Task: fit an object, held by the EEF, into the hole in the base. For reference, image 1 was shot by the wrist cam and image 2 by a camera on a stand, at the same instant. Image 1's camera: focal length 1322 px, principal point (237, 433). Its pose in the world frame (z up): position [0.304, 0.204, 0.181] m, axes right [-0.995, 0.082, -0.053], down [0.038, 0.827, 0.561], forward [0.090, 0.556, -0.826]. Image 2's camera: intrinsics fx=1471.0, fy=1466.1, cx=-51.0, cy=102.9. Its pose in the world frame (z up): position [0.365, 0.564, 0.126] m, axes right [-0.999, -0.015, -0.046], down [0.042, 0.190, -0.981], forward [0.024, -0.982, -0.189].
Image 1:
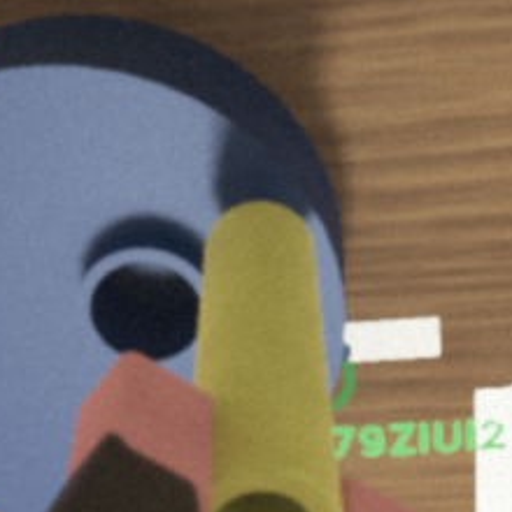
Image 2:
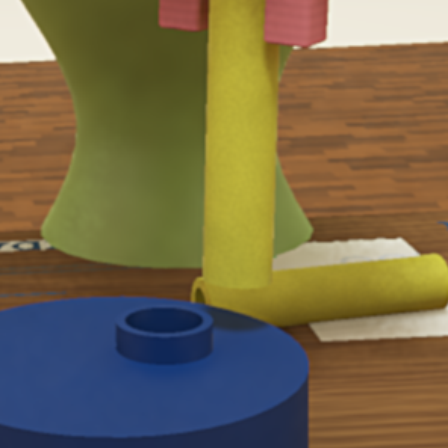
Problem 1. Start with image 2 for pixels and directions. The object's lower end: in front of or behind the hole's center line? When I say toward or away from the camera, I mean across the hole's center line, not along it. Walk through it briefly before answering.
Image 2: leading end at (237, 279), hole at (163, 320)
Image 1: leading end at (260, 253), hole at (146, 312)
Let g be the gap along the axis, d the offset away from image 2's camera, and s the offset to the right in image 2
s ≈ 14.5 mm
In image 2 it looks 8.1 mm out along the axis: 0.94 g + 0.33 d - 0.01 s = 8.1
In image 1 it looks -10.5 mm out along the axis: 0.5 g - 0.86 d - 0.15 s = -10.5
Solving: g = 4.5 mm, d = 12.3 mm
So: Behind
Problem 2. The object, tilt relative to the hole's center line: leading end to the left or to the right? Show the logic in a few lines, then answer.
Leading end at (237, 279)
50 mm back along its center line: (244, 33)
If it were straight, that would be at (234, 36)
The difference has a component of 9.7 px to the right
At about 5.18 px/mm, that's 9.7 / 5.18 = 1.9 mm
Its back end leans asin(1.9 / 50) = 2° that way, so its leading end points to the left
So: Left
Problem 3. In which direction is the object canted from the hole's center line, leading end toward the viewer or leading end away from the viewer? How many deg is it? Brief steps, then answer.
Leading end at (237, 279)
50 mm back along its center line: (244, 33)
If it were straight, that would be at (234, 36)
The difference has a component of 2.7 px away from the viewer
At about 0.77 px/mm, that's 2.7 / 0.77 = 3.5 mm
Its back end leans asin(3.5 / 50) = 4° that way, so its leading end points toward the viewer
So: Toward, 4 degrees
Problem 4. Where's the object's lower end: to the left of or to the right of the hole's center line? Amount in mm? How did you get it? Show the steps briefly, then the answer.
Leading end at (237, 279), hole at (163, 320)
Gap along the axis ≈ 4.4 mm
Pushed straight in, it lands at (237, 300)
Its miss has a component of 73.8 px to the right
Scale that way ≈ 5.09 px/mm
Offset = 73.8 / 5.09 = 14.5 mm
So: Right, 14.5 mm
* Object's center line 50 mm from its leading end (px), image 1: (261, 462)
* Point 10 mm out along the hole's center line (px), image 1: (137, 350)
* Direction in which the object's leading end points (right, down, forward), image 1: [0.01, -0.51, 0.86]
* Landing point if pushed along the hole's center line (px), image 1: (261, 238)
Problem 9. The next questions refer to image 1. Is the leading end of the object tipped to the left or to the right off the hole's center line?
Left
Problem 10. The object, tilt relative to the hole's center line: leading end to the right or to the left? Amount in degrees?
Left, 2 degrees
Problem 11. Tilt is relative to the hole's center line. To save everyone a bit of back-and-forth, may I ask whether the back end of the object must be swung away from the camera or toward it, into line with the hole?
Away
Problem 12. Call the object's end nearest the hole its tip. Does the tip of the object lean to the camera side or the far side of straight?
It leans to the far side, by 4°.
